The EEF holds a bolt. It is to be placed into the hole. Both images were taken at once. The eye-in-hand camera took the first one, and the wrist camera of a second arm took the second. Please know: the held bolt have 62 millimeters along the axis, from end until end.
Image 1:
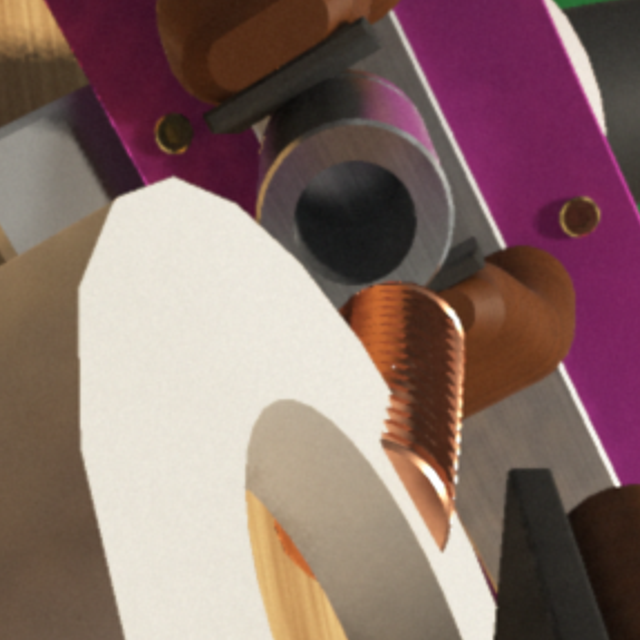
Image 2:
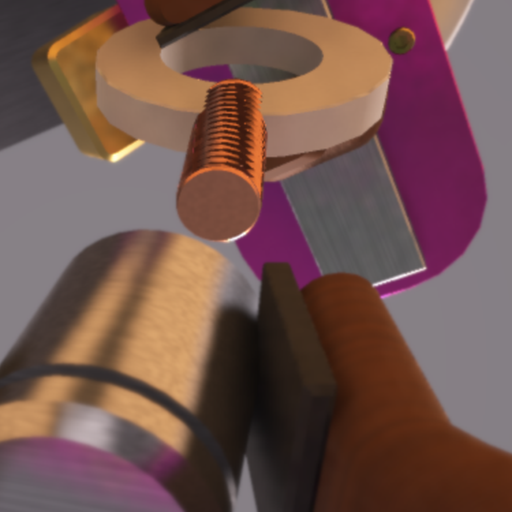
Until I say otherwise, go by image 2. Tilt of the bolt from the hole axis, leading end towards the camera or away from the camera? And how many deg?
away, 6°

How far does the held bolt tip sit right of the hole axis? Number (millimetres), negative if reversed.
1.1

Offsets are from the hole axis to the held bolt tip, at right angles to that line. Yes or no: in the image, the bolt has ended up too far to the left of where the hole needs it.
No

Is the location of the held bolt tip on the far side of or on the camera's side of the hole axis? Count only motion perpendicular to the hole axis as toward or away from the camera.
far side

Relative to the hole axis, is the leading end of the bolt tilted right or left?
right

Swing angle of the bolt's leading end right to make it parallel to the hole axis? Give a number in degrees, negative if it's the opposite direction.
-6
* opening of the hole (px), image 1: (355, 224)
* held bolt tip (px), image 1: (396, 347)
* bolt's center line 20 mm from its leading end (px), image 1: (371, 474)
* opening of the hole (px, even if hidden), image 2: (156, 328)
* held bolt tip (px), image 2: (217, 206)
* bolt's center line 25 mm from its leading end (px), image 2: (232, 114)
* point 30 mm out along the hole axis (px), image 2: (212, 193)
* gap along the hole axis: 29.7 mm
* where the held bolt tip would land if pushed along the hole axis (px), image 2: (165, 343)
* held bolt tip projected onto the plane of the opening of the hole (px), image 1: (372, 224)

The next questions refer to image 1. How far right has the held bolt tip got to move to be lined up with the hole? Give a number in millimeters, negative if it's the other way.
-1.5

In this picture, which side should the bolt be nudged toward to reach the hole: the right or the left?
It should be nudged toward the left.
